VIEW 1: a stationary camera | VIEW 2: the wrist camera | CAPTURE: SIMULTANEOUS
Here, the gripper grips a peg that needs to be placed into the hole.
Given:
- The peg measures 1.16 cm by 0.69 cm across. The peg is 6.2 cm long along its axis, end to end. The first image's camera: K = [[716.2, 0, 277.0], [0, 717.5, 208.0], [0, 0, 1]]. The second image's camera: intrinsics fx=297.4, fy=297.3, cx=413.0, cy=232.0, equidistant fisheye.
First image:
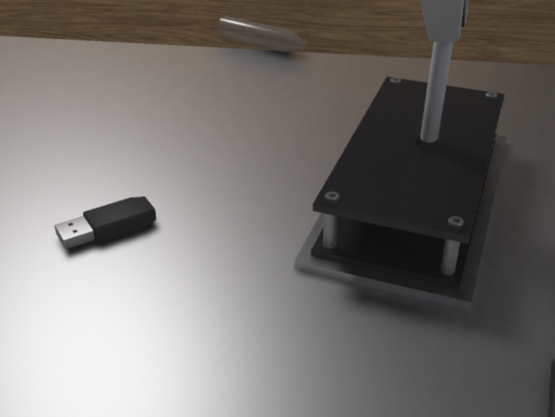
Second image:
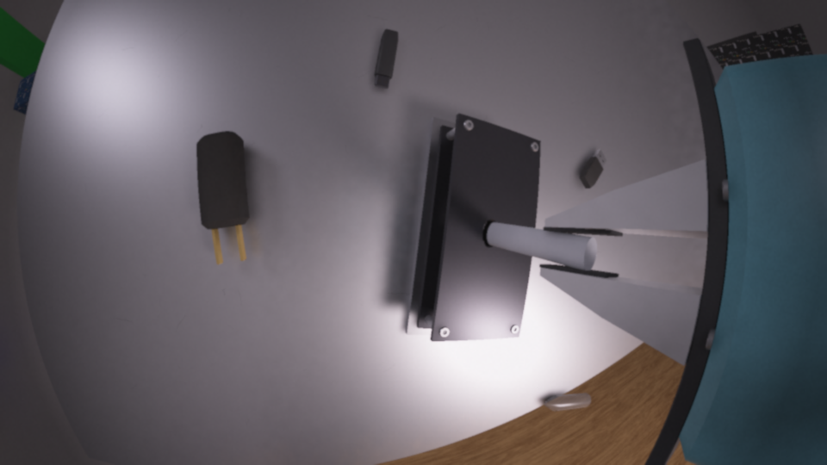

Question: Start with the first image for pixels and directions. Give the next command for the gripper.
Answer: Swing the peg's rear end 5 deg nearer to the camera, pivoting on its leading end. Then slide it straight in.
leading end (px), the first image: (429, 136)
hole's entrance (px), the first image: (428, 142)
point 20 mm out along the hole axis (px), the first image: (434, 97)
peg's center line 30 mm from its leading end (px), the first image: (440, 64)
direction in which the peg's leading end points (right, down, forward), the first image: [-0.03, 0.86, 0.51]
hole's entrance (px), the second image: (490, 233)
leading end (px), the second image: (493, 233)
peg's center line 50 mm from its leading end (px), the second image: (565, 249)
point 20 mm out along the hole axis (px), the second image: (514, 234)
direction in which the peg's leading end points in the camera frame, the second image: [-0.30, -0.11, 0.95]
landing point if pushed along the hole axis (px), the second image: (490, 233)
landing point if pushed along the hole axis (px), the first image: (428, 142)
